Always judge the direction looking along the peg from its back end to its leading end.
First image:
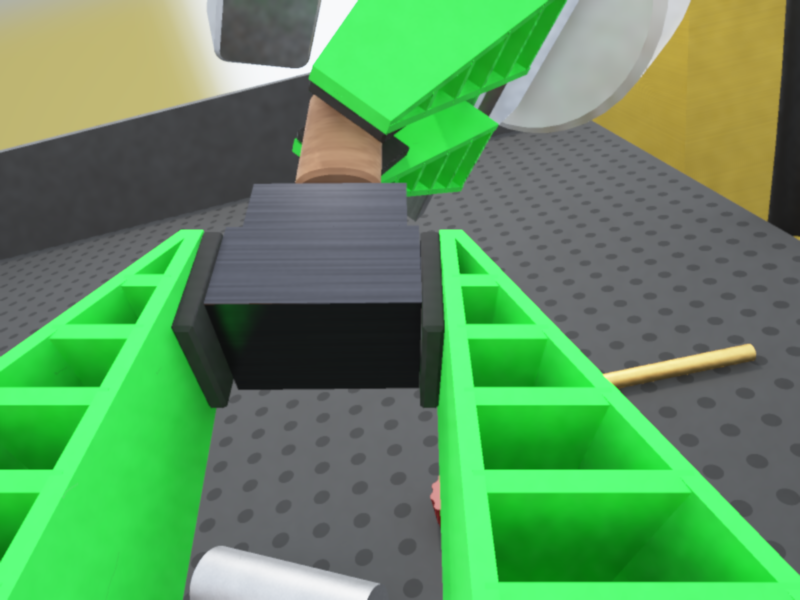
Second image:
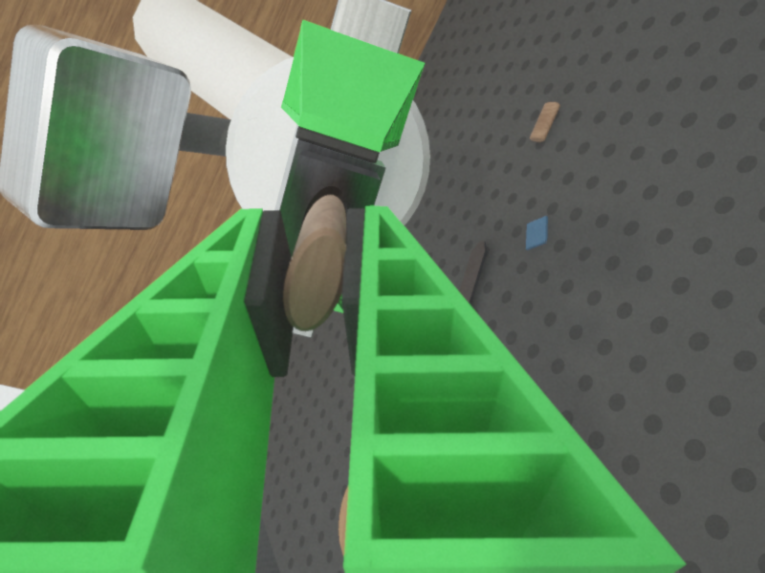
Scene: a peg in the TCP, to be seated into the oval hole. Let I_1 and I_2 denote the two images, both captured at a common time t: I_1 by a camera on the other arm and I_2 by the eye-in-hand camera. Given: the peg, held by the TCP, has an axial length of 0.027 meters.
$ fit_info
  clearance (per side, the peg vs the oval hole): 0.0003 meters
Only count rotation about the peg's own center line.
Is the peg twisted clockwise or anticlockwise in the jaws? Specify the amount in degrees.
Clockwise, 19°
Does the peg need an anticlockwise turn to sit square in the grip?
Yes
